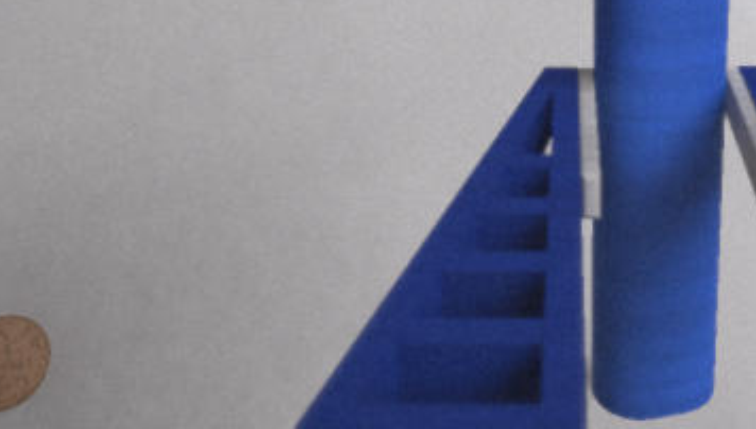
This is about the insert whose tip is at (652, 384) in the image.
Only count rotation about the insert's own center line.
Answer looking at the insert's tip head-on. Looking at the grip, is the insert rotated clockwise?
yes

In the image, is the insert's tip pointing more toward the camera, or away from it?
away
